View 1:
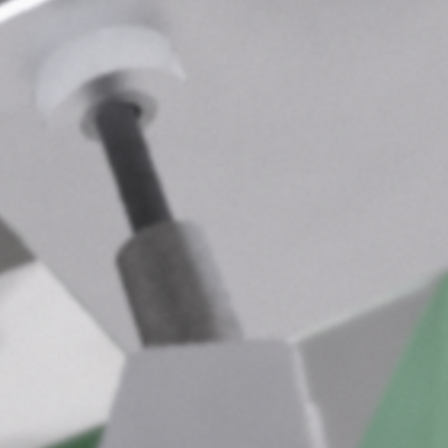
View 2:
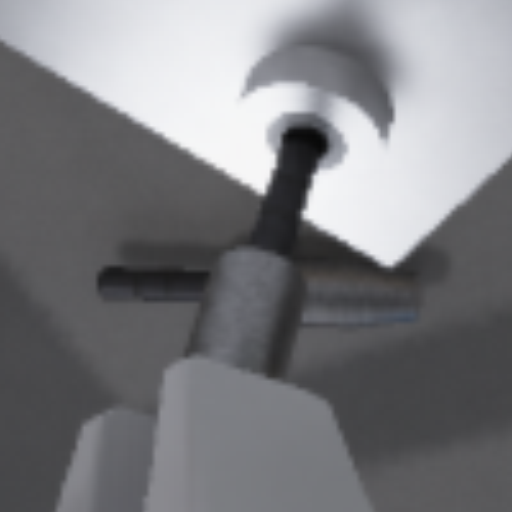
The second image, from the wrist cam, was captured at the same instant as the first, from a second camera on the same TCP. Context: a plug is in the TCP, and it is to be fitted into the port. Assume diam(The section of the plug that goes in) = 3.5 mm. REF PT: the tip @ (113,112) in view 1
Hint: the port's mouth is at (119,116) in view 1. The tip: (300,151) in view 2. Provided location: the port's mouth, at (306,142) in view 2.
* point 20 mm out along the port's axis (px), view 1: (189,317)
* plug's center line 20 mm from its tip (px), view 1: (183,314)
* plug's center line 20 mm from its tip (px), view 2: (240,345)
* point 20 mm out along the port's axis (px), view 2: (246,336)
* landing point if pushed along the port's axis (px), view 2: (300,150)
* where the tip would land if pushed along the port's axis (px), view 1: (112,111)

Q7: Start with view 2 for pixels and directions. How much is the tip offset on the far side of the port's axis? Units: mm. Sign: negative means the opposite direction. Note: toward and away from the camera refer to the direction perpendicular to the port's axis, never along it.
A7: +1

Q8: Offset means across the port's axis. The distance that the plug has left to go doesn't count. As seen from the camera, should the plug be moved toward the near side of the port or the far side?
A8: near

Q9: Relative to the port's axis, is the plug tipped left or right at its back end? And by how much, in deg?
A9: 0°
